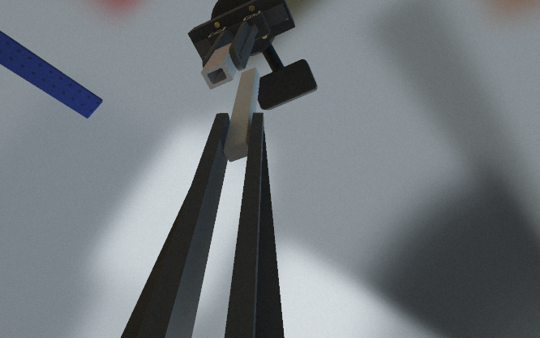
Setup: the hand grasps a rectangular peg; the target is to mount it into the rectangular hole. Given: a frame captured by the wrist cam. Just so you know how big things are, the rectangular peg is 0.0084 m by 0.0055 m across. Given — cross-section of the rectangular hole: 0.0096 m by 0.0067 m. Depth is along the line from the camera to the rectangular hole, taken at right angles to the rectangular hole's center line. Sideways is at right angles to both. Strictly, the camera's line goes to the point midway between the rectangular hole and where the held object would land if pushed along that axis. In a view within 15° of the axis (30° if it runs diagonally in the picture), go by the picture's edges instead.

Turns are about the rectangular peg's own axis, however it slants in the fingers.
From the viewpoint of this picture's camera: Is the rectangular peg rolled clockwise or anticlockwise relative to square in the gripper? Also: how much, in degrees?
anticlockwise, 22.0°
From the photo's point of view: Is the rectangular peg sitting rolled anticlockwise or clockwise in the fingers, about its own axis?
anticlockwise
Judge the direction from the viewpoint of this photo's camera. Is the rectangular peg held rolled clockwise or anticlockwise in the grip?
anticlockwise
